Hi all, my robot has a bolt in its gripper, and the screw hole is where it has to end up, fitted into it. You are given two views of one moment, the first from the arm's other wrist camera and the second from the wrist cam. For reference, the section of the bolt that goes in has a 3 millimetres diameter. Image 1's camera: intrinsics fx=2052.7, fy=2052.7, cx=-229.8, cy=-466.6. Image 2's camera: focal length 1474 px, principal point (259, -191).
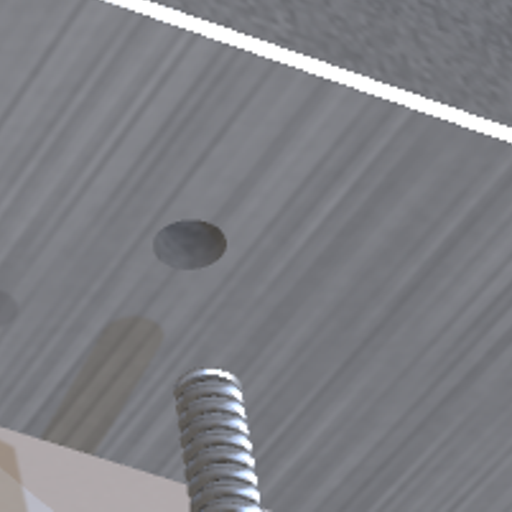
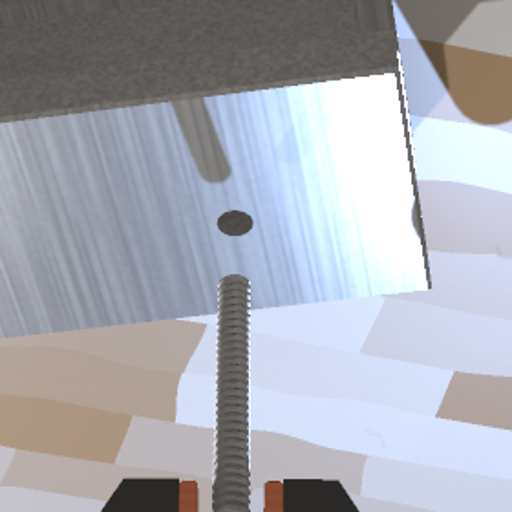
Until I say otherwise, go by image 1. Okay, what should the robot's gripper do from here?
It's lined up and straight, so guide it straight in.
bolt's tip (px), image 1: (207, 386)
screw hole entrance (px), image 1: (189, 245)
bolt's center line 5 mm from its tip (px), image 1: (223, 491)
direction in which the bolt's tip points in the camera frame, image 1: [0.05, -0.52, 0.86]
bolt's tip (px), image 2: (234, 284)
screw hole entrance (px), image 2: (235, 223)
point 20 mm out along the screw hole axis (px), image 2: (232, 408)
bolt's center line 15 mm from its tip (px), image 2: (232, 432)
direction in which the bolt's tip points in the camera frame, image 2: [0.00, -0.52, 0.86]
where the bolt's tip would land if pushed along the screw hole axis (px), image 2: (235, 221)
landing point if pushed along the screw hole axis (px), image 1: (186, 247)

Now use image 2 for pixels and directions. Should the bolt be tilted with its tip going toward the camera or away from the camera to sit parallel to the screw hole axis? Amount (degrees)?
0°
